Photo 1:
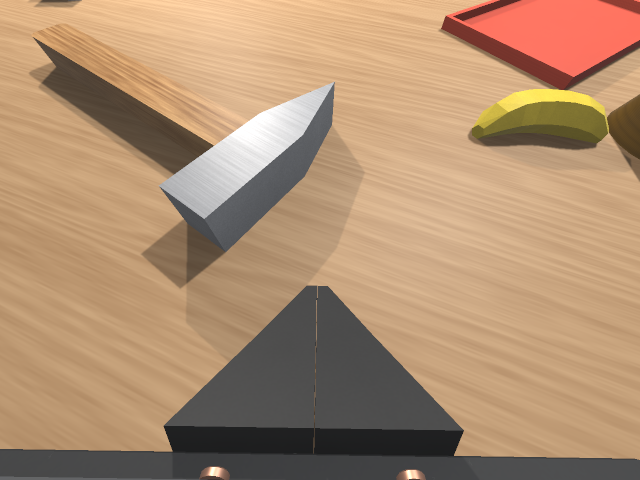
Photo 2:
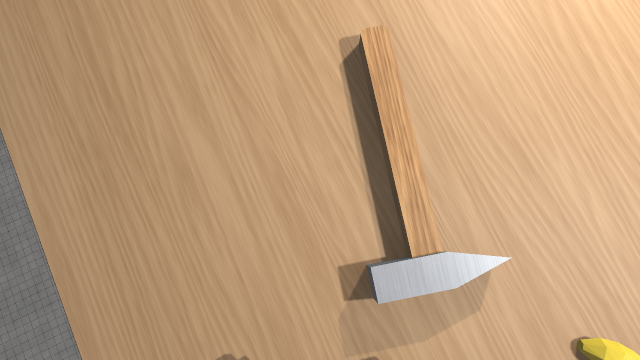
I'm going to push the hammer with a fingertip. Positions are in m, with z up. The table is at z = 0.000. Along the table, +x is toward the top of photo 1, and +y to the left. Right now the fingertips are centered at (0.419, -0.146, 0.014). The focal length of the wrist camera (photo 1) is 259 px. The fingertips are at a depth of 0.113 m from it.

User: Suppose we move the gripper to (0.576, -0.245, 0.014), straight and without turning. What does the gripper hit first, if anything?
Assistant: Nothing

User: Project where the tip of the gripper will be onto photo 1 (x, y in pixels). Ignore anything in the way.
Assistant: (451, 91)

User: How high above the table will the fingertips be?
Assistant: 0.014 m
